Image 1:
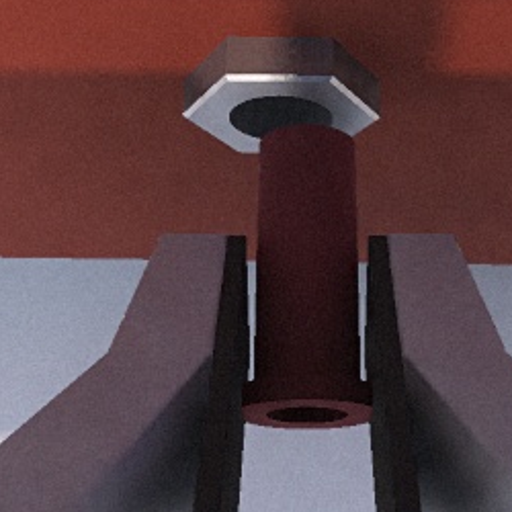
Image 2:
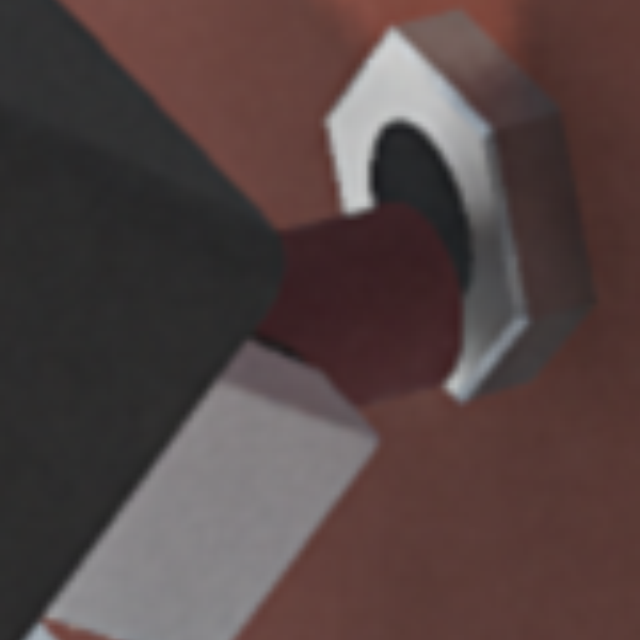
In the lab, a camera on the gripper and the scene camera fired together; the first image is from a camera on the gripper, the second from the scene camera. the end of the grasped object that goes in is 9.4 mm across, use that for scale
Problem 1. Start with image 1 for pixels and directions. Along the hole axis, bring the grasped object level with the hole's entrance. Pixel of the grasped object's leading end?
(307, 131)
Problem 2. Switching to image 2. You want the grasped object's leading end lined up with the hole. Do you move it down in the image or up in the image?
up
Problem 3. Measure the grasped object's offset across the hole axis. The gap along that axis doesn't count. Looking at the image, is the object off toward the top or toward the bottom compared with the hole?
It's off toward the bottom of the image.
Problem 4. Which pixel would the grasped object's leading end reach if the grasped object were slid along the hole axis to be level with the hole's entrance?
(442, 286)
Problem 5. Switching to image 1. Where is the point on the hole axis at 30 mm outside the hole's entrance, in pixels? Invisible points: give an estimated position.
(271, 442)
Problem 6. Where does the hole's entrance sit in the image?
(281, 119)
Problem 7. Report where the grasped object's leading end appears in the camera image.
(307, 146)
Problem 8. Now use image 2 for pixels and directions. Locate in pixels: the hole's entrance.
(420, 217)
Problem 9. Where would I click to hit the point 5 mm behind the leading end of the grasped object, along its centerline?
(326, 317)
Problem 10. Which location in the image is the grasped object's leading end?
(413, 294)
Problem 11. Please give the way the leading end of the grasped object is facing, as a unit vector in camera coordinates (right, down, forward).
[0.89, -0.21, 0.40]
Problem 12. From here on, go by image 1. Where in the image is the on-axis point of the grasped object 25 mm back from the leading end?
(307, 405)
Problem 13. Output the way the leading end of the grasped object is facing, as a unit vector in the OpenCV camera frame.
[0.00, -0.90, 0.44]
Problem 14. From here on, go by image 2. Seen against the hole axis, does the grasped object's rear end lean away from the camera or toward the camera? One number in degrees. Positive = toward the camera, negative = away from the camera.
+2
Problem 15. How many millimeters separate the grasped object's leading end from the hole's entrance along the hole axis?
2 mm
